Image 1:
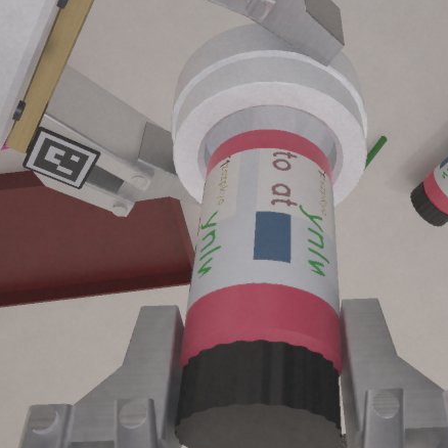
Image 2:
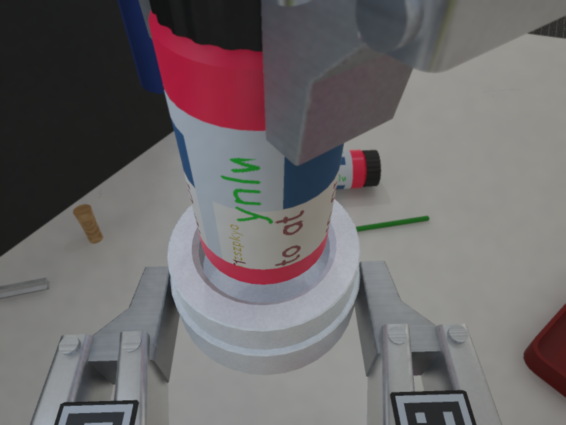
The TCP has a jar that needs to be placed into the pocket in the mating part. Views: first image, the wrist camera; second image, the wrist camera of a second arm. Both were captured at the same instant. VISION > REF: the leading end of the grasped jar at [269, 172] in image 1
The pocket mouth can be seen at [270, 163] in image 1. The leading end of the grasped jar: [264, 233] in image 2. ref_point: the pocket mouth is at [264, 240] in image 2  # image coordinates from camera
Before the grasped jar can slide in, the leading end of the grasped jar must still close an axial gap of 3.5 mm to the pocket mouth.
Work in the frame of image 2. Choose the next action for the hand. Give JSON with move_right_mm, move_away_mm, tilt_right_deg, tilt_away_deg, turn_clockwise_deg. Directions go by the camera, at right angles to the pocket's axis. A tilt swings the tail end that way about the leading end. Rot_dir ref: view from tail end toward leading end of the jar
{"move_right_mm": -0.1, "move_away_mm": 0.3, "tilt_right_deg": -1, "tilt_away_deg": 2, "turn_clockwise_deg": 0}
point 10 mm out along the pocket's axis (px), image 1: [271, 190]
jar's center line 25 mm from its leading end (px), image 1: [266, 246]
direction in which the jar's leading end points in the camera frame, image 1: [0.00, -0.78, 0.63]
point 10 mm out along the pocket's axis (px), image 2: [262, 216]
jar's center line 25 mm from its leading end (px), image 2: [262, 163]
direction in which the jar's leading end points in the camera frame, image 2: [-0.02, 0.64, 0.77]
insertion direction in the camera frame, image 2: [0.00, 0.67, 0.74]
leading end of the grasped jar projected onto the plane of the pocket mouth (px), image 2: [264, 241]
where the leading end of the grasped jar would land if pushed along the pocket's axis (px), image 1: [269, 163]

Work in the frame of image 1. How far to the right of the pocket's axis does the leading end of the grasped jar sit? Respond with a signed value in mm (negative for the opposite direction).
-0.3
